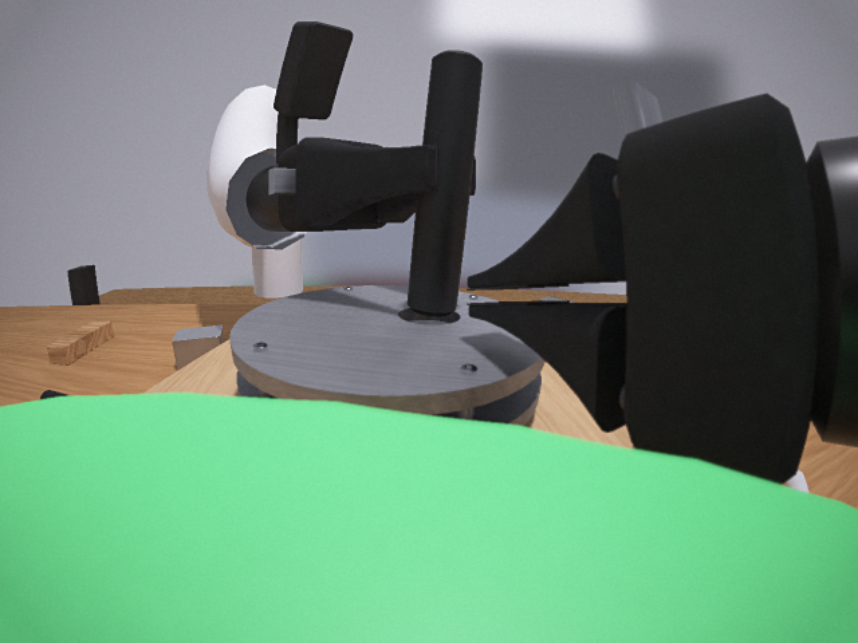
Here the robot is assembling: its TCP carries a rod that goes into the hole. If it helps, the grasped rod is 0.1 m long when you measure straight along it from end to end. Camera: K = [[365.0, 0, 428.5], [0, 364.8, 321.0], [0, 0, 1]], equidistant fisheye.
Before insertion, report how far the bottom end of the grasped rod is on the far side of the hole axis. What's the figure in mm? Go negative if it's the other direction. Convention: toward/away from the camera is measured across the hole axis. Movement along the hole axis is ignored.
2.3
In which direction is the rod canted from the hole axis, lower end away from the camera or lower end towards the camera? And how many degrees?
towards, 0.5 deg
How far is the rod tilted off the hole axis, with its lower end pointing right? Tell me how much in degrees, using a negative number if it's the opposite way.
-3.2
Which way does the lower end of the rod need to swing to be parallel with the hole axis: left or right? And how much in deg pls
right, 3.2 deg
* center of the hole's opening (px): (429, 315)
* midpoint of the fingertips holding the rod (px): (454, 171)
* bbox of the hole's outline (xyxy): [398, 306, 460, 324]
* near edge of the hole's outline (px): (428, 324)
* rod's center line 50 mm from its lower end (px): (444, 181)
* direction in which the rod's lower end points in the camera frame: [-0.10, 0.95, 0.29]
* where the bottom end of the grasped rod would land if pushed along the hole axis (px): (431, 313)
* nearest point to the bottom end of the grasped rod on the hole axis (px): (429, 312)
